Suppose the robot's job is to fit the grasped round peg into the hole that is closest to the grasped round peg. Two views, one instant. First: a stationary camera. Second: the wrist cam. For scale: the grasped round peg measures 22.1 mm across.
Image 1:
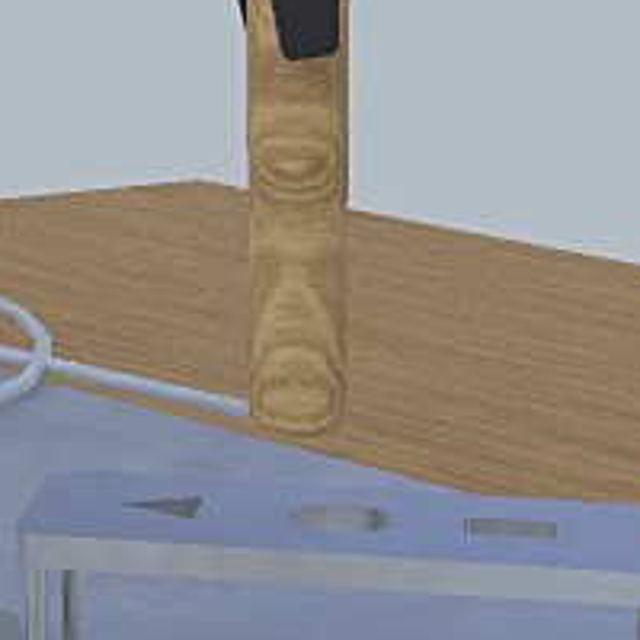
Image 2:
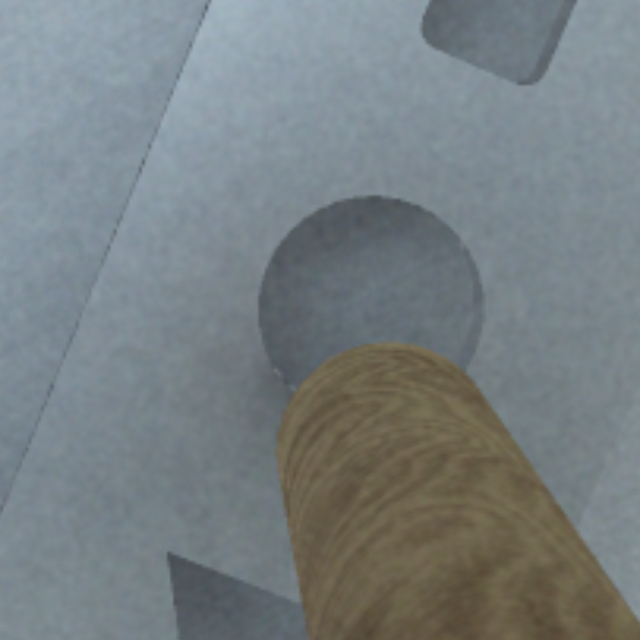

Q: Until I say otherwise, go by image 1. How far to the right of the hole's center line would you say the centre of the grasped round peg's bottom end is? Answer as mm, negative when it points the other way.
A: -11.0
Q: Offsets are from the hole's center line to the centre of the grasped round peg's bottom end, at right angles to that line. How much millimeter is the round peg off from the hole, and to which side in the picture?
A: 11.0 mm to the left
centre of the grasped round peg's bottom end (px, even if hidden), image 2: (385, 447)
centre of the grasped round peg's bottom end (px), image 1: (297, 430)
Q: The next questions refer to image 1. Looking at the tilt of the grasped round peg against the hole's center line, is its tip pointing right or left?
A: right
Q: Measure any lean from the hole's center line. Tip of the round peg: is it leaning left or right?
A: Right.
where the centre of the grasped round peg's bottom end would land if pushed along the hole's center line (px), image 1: (293, 518)
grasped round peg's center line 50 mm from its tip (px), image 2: (440, 580)
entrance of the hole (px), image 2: (371, 310)
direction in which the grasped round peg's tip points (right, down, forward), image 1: [-0.02, 0.95, 0.32]
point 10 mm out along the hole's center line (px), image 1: (343, 475)
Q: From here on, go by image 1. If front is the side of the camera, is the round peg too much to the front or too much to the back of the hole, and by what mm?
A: Too much to the front, 2.9 mm.
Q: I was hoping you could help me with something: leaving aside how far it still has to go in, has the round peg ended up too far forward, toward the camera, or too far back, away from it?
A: forward
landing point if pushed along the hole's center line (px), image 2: (363, 413)
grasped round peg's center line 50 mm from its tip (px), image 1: (297, 207)
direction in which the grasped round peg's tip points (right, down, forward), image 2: [-0.06, -0.21, 0.98]
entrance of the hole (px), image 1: (341, 517)
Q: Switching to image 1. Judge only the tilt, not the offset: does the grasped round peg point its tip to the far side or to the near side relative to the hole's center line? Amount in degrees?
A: near side, 1°
